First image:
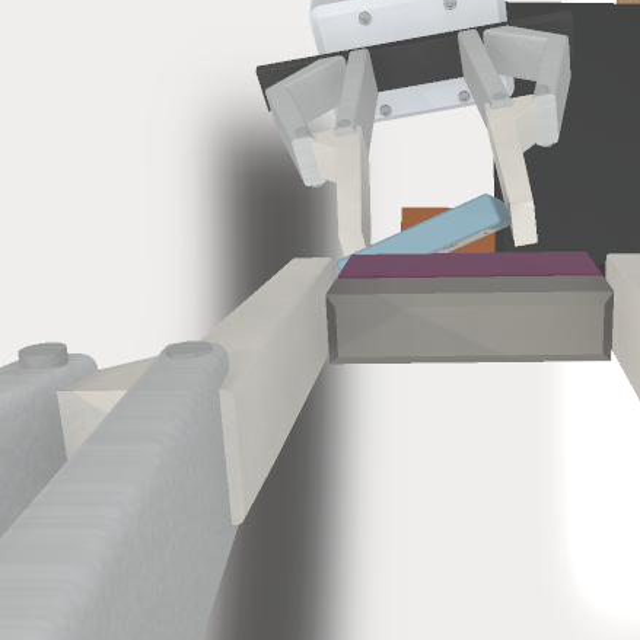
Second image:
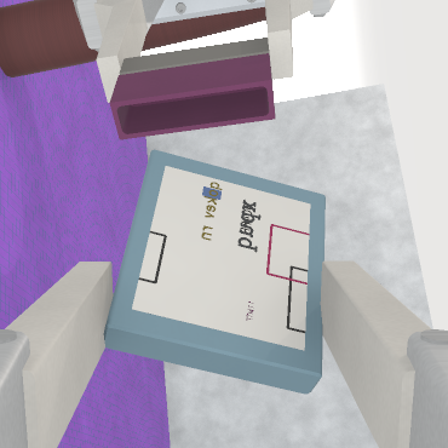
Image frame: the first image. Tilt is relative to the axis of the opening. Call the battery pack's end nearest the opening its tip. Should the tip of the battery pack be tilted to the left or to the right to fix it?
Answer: The tip should be tilted to the right.
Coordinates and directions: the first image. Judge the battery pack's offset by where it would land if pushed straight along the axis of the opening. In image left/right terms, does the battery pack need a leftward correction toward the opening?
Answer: No
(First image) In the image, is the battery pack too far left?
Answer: Yes
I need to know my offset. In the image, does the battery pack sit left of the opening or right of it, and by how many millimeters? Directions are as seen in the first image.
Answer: Left of it, 13.1 mm
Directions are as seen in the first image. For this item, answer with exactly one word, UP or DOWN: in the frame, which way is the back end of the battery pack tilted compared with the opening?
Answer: DOWN
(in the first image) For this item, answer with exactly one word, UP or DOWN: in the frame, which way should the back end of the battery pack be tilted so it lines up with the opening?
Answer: UP
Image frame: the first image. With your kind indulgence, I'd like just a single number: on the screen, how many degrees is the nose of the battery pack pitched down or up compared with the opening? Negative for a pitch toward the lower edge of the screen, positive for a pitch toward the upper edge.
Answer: +9.8°
